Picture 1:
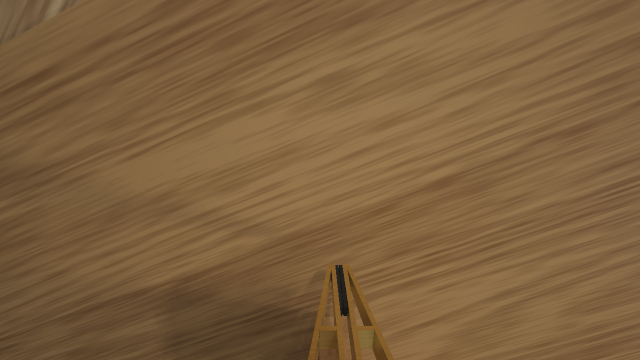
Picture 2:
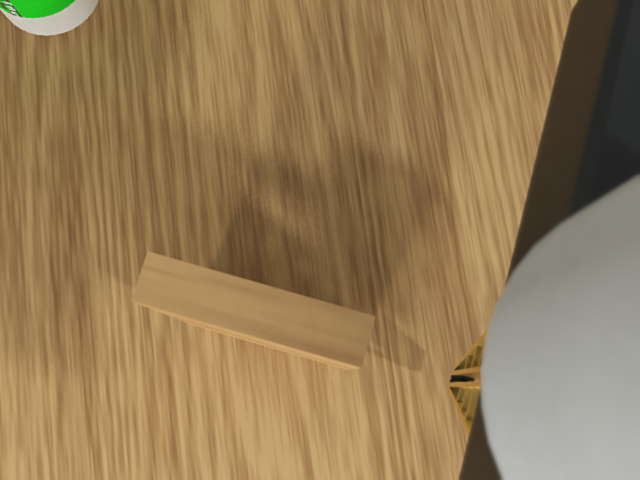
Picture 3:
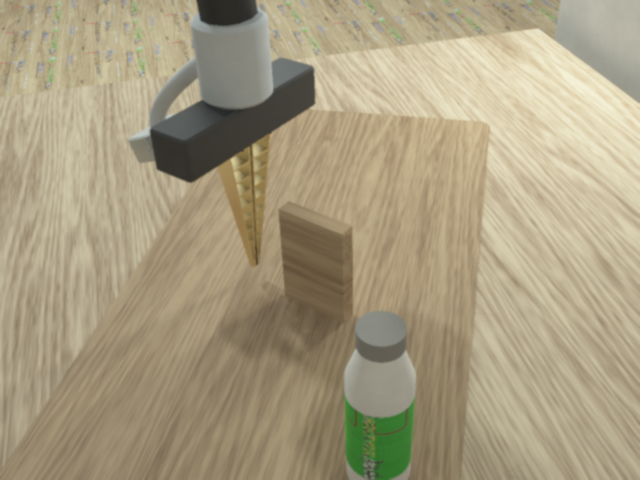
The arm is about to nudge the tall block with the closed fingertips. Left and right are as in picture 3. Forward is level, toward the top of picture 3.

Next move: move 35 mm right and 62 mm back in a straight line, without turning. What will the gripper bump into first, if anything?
The tall block
